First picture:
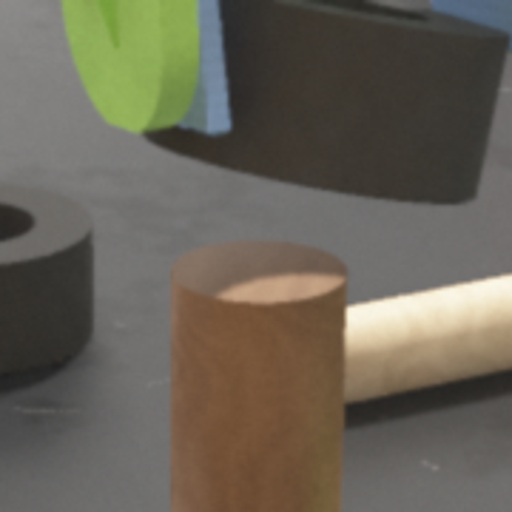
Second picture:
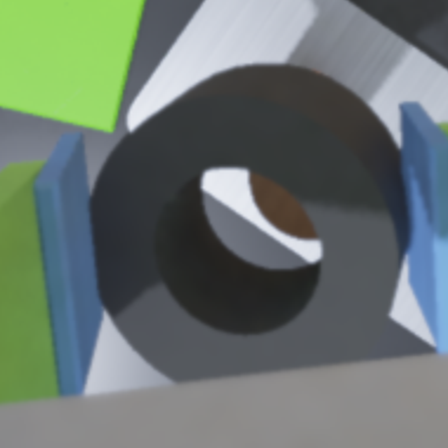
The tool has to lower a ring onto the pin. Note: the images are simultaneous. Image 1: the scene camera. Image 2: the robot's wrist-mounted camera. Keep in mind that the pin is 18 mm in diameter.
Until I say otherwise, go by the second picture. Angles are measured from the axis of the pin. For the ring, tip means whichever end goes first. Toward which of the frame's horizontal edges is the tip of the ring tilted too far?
Toward the top edge

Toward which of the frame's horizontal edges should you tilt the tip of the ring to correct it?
Toward the bottom edge

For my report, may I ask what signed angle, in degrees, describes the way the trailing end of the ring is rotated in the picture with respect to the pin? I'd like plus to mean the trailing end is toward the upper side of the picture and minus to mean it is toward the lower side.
-6.2°

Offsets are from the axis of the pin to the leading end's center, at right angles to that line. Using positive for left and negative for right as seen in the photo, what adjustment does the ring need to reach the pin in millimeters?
-5 mm

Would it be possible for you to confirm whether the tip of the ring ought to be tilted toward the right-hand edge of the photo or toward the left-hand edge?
It ought to be tilted toward the left-hand edge.

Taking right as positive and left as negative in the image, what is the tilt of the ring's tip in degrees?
13.9°
